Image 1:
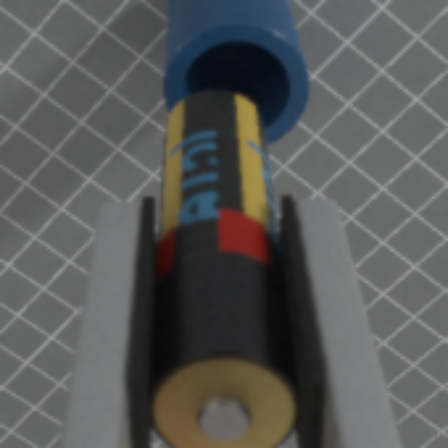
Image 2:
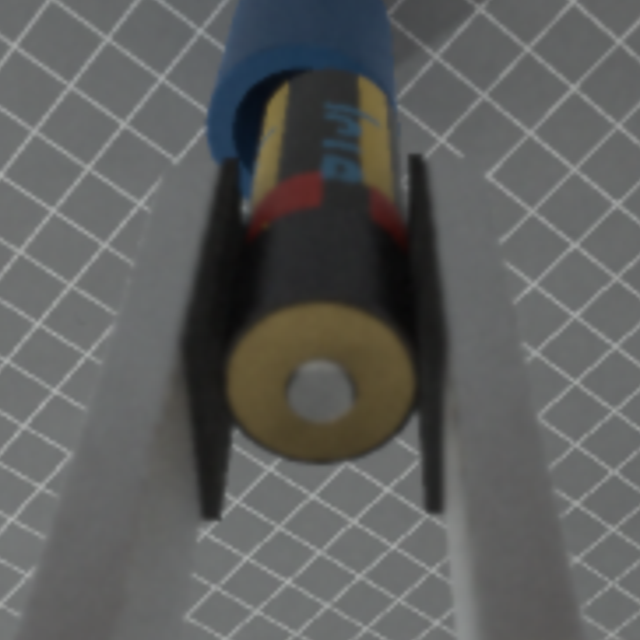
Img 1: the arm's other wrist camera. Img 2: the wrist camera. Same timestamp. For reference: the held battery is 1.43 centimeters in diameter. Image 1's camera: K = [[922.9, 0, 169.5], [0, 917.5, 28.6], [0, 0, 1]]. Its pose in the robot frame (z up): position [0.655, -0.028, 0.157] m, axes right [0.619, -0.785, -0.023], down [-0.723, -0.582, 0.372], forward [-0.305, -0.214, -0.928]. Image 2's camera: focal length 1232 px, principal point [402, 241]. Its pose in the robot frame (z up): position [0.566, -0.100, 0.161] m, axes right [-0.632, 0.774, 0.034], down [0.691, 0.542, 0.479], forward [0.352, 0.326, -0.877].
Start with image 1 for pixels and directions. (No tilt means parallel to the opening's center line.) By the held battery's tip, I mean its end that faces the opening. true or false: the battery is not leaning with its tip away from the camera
true
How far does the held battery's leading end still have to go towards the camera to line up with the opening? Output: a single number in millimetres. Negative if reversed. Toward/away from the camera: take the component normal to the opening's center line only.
3.1
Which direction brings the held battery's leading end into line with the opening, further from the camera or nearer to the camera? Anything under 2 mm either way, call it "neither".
Nearer
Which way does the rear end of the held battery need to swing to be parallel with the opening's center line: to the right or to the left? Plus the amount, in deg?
Right, 1°
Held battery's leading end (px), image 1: [214, 132]
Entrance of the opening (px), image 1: [236, 89]
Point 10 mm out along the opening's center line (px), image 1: [239, 121]
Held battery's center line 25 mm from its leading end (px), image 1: [218, 243]
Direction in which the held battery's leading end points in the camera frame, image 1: [0.03, -0.42, 0.91]
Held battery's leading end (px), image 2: [330, 131]
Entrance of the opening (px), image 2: [302, 134]
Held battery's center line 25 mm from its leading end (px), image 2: [326, 232]
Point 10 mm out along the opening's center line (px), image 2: [299, 172]
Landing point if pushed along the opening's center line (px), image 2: [331, 106]
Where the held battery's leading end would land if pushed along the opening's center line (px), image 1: [213, 110]
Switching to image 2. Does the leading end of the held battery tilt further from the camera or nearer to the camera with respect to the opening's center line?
Further
